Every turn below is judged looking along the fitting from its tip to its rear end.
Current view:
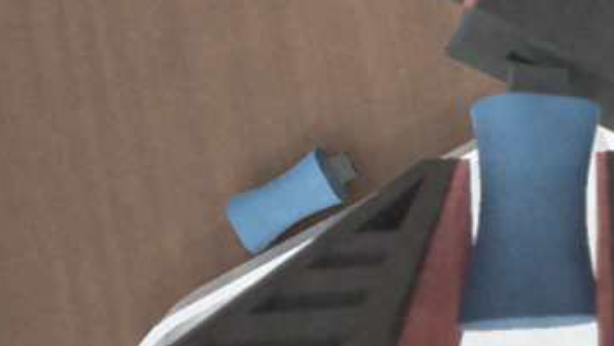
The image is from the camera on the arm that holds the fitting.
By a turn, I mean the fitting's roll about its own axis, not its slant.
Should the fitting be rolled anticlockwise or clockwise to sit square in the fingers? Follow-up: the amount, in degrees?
23° clockwise
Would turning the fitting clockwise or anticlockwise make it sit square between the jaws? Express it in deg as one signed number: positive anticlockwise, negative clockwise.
-23
